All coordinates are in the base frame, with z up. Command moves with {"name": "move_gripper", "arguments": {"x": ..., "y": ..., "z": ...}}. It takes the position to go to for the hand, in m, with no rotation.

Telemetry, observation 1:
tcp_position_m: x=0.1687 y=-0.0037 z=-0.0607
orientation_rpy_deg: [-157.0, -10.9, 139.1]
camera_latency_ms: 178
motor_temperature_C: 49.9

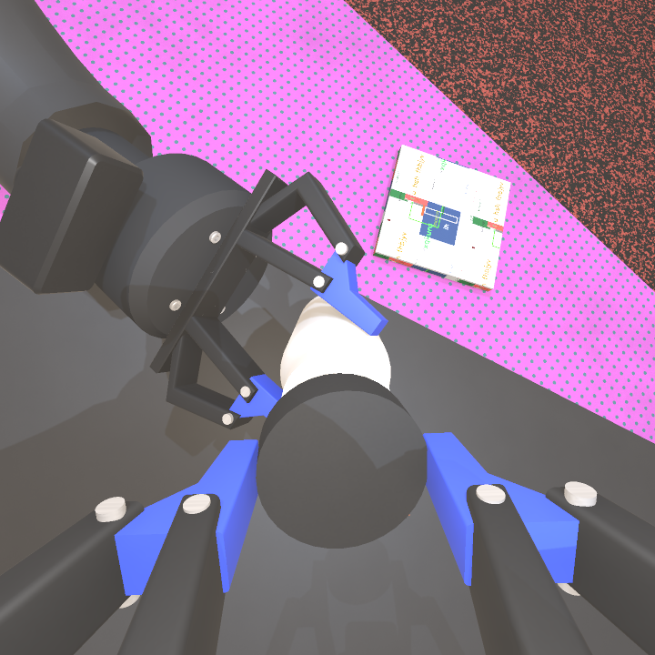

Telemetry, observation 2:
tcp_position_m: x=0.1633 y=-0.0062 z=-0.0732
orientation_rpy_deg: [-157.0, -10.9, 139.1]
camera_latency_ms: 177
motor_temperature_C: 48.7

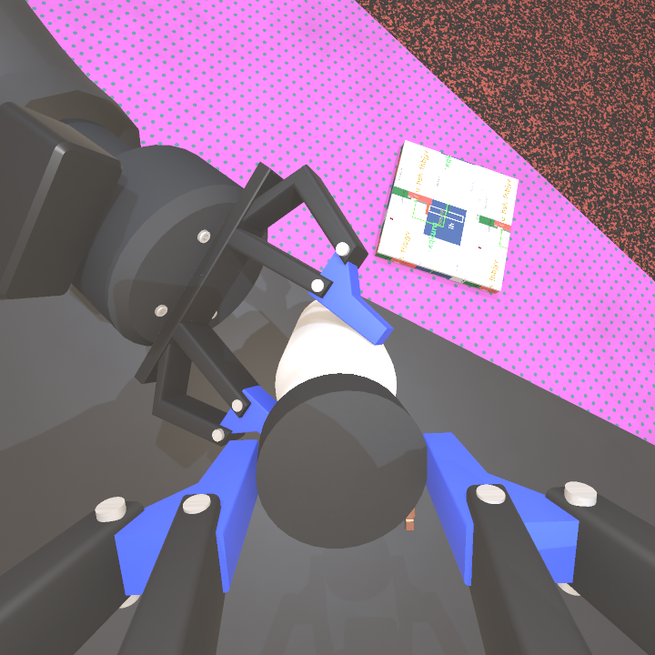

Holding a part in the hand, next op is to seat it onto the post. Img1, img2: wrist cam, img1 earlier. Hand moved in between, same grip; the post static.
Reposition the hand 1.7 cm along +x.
{"name": "move_gripper", "arguments": {"x": 0.1803, "y": -0.0062, "z": -0.0732}}
